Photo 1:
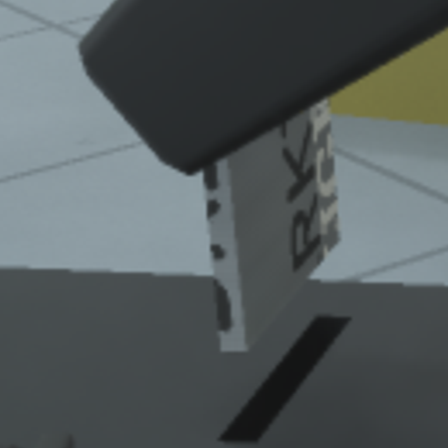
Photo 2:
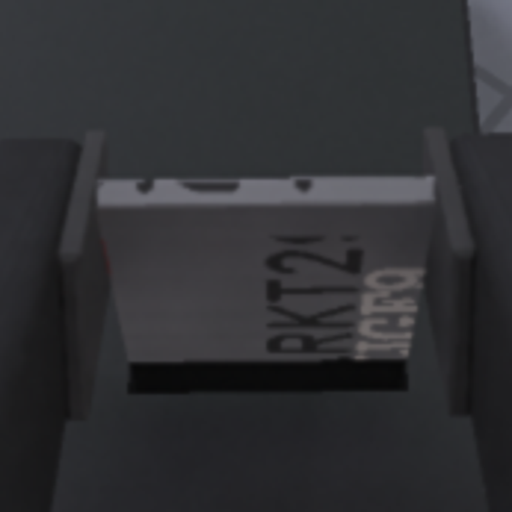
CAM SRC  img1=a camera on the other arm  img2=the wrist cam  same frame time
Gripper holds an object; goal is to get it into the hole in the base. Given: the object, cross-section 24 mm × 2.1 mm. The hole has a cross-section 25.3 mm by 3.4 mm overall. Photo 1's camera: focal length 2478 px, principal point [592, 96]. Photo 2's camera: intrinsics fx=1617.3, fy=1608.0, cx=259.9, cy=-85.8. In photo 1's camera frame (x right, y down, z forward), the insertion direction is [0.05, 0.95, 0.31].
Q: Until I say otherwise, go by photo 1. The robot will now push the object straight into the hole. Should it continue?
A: Yes. It's lined up and straight, so guide it straight in.
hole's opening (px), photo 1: [288, 375]
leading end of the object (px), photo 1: [284, 294]
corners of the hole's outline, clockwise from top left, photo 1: [316, 315], [352, 317], [256, 443], [216, 441]
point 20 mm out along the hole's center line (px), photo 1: [267, 152]
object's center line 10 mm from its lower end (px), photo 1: [273, 181]
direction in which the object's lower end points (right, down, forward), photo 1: [0.05, 0.95, 0.31]
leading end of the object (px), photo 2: [267, 349]
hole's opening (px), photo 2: [267, 374]
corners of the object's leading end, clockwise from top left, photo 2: [129, 339], [405, 336], [407, 359], [128, 362]
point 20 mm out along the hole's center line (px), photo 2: [266, 291]
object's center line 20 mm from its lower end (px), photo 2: [266, 258]
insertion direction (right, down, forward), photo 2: [0.01, 0.57, 0.82]
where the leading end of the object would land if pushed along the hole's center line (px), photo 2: [268, 377]
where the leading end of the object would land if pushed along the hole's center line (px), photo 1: [291, 376]
